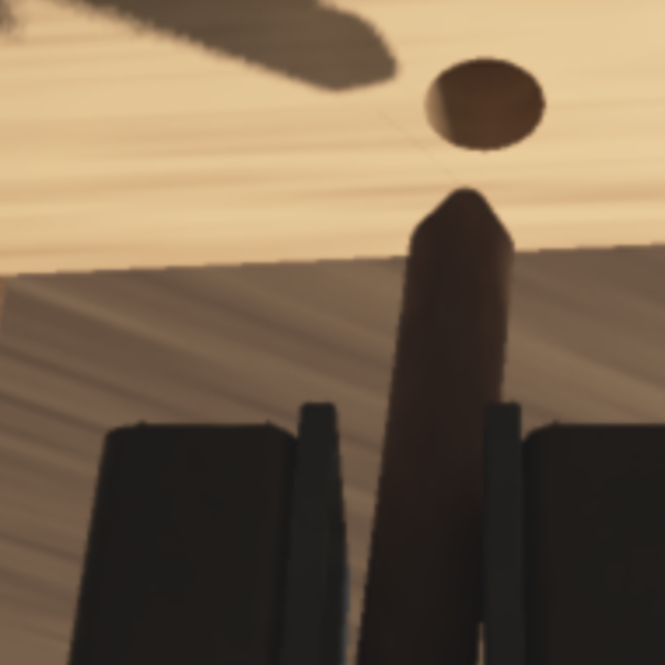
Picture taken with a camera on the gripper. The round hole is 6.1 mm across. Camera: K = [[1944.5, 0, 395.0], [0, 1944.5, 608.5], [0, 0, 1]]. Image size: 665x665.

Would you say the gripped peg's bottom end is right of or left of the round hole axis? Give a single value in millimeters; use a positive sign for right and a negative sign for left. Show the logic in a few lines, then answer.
Tip at (466, 201), round hole at (484, 105)
Gap along the axis ≈ 6.9 mm
Pushed straight in, it lands at (467, 103)
Its miss has a component of 17.3 px left
Scale that way ≈ 19.98 px/mm
Offset = 17.3 / 19.98 = 0.9 mm
Answer: -0.9

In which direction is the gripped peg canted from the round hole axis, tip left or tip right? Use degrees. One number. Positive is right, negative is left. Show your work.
Tip at (466, 201)
20 mm back along its center line: (430, 540)
If it were straight, that would be at (464, 539)
The difference has a component of 34.7 px left
At about 23.54 px/mm, that's 34.7 / 23.54 = 1.5 mm
Its tail end leans asin(1.5 / 20) = 4° that way, so its tip points right
Answer: 4
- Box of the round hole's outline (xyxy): [424, 58, 545, 151]
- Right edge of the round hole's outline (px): (545, 105)
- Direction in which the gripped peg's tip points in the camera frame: [0.10, -0.83, 0.54]
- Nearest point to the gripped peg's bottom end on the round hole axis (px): (484, 203)
